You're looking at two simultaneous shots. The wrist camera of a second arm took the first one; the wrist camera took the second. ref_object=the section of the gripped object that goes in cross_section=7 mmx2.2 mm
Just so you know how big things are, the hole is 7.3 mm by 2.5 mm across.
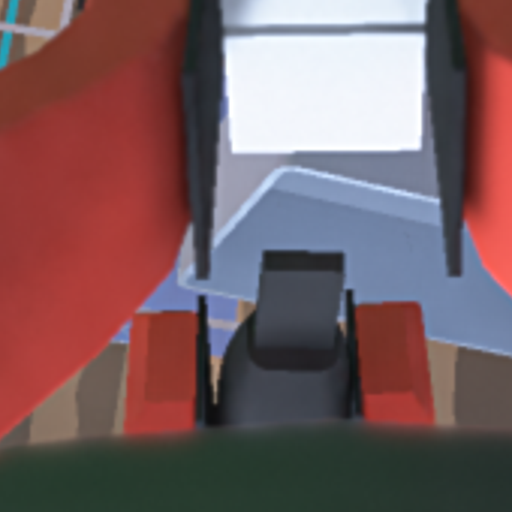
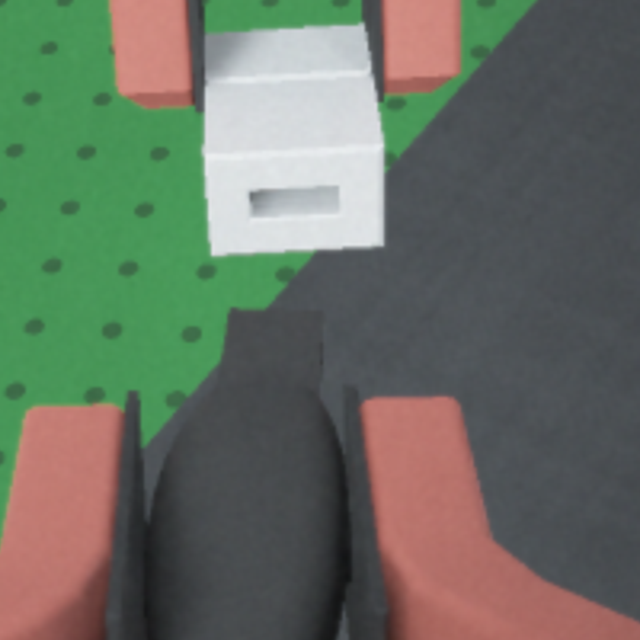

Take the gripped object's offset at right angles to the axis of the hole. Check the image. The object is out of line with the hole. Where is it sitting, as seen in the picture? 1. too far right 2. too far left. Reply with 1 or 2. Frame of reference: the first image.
2
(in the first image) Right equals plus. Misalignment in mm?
-2.0 mm
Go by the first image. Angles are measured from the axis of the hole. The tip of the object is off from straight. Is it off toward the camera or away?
toward
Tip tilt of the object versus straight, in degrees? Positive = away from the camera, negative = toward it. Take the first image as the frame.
-3°
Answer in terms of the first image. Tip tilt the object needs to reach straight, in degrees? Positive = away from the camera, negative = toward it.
+3°
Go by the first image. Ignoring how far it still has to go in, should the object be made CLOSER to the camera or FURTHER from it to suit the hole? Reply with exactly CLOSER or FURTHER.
FURTHER
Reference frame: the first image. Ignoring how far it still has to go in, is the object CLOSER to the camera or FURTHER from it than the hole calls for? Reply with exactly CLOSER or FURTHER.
CLOSER
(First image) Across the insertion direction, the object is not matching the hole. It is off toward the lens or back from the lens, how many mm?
Toward the lens, 0.7 mm.
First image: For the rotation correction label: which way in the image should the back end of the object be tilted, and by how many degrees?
Right, 6°
